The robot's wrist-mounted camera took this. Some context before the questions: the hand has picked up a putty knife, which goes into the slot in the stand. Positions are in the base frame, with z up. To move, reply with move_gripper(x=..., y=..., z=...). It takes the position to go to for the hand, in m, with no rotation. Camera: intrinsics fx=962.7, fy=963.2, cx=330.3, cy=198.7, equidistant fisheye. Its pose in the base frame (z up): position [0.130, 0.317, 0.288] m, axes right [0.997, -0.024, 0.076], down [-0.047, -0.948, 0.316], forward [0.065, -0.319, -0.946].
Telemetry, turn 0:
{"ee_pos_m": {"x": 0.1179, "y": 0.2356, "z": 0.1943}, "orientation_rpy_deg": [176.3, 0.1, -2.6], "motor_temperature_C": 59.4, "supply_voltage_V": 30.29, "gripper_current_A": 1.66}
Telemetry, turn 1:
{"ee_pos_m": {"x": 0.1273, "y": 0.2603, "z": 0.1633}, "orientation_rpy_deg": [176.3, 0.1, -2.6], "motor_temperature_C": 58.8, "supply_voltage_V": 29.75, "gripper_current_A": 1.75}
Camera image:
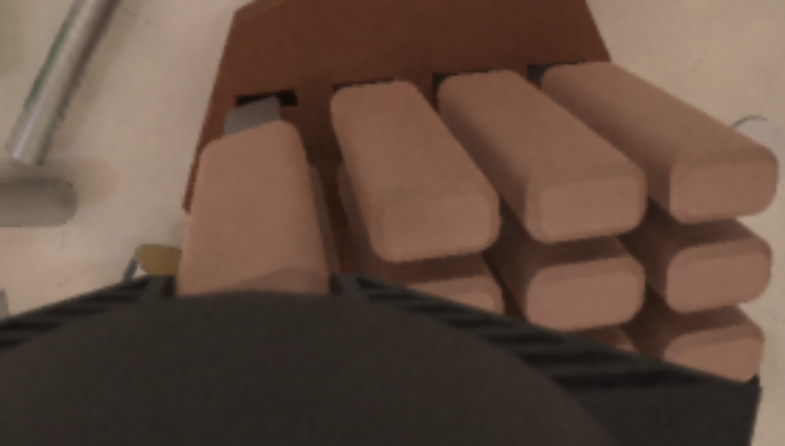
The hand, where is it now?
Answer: {"x": 0.1273, "y": 0.2603, "z": 0.1633}
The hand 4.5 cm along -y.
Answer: move_gripper(x=0.1273, y=0.2153, z=0.1633)
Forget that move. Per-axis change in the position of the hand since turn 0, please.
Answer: {"x": 0.0094, "y": 0.0247, "z": -0.0310}
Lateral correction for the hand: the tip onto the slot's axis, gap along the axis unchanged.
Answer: move_gripper(x=0.1310, y=0.2608, z=0.1633)
